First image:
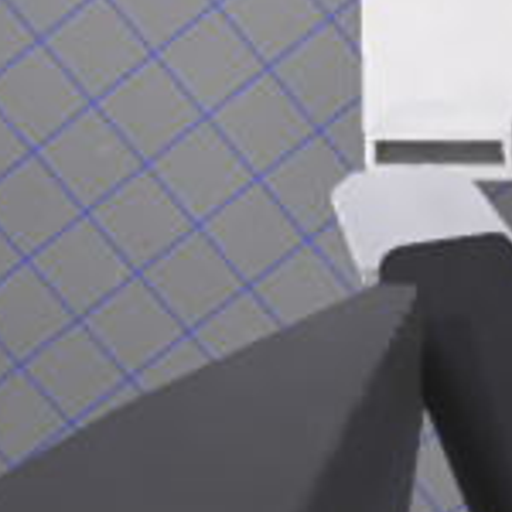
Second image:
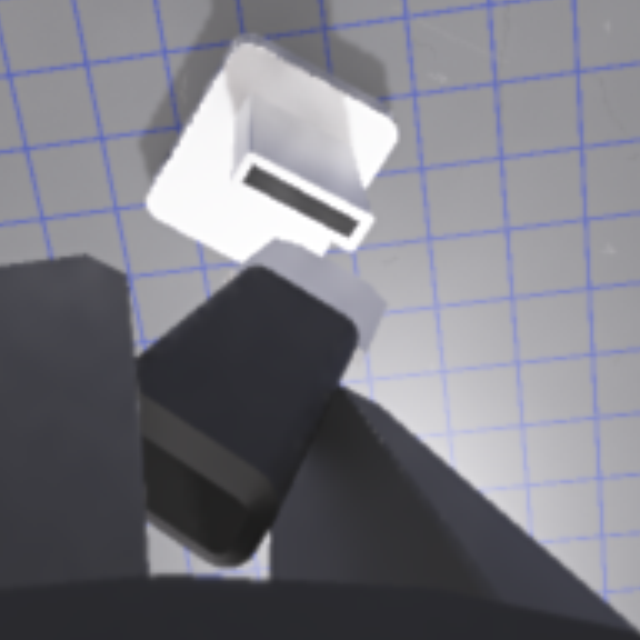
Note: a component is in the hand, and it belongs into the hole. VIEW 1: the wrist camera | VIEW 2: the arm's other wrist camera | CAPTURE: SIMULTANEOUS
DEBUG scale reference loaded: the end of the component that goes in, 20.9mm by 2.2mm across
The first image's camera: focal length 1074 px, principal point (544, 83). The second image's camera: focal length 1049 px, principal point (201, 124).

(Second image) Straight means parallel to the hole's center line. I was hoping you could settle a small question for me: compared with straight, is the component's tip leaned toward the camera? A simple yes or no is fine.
No

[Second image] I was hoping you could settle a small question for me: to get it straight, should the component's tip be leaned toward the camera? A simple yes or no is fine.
Yes

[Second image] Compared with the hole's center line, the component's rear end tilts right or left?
Left

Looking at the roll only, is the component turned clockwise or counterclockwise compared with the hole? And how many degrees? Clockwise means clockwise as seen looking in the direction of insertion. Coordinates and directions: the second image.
Counterclockwise, 2°

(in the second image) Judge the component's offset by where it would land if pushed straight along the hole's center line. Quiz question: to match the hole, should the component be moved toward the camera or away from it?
Toward it

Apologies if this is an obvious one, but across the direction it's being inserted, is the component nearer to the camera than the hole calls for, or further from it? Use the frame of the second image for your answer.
further

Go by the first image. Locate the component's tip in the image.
(391, 171)

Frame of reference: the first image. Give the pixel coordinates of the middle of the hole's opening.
(439, 152)

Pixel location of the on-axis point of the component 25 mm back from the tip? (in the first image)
(424, 229)

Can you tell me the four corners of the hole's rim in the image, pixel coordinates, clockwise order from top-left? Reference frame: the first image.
(374, 140), (504, 140), (504, 165), (374, 165)

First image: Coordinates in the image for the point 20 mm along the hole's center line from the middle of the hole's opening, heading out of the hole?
(427, 177)

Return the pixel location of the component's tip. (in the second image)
(334, 266)

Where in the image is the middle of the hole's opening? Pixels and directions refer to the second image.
(301, 202)

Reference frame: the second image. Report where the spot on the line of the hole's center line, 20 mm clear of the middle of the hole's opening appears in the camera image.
(306, 248)

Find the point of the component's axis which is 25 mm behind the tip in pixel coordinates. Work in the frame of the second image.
(309, 297)

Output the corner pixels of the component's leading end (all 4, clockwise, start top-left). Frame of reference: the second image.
(302, 243), (369, 283), (365, 289), (299, 249)

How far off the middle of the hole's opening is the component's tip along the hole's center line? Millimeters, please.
19.2 mm

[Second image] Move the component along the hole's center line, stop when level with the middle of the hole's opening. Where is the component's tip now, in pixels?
(326, 219)

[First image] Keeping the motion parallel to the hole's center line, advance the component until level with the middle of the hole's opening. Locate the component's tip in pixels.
(406, 148)
